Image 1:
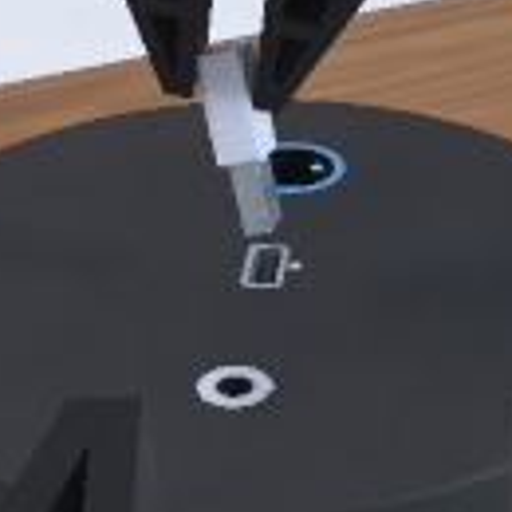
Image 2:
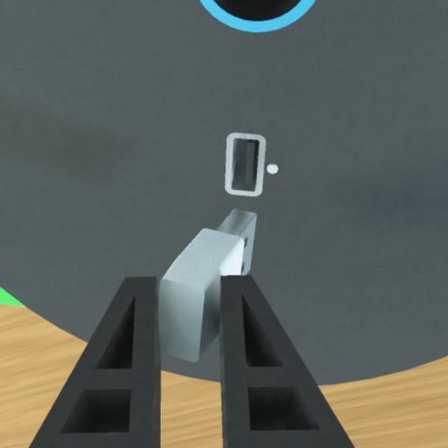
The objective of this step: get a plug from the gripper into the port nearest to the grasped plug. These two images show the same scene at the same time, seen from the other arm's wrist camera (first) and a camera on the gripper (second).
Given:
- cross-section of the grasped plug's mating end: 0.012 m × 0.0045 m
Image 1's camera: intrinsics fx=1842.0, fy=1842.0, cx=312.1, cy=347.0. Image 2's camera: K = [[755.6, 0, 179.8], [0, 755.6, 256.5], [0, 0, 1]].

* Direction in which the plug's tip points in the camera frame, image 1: [0.21, 0.94, 0.25]
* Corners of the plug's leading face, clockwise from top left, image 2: (234, 207), (257, 213), (250, 269), (227, 264)
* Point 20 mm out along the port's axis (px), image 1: (262, 162)
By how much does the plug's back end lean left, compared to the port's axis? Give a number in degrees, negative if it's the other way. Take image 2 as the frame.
15
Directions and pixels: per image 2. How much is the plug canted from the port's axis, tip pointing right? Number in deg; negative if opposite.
15
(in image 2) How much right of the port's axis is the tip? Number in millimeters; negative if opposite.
1.7
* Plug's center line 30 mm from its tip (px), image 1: (224, 50)
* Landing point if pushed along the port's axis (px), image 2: (248, 197)
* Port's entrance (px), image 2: (244, 165)
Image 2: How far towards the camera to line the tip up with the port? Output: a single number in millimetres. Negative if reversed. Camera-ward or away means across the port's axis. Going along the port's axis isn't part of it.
7.8
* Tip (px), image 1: (264, 227)
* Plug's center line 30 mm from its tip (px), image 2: (180, 320)
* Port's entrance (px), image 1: (265, 266)
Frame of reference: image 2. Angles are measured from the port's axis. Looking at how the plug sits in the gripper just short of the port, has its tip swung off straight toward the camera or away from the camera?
Its tip has swung 15° away from the camera.
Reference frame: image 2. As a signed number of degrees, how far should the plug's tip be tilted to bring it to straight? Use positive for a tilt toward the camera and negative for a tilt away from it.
+15°
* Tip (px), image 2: (242, 239)
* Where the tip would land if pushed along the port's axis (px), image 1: (265, 289)
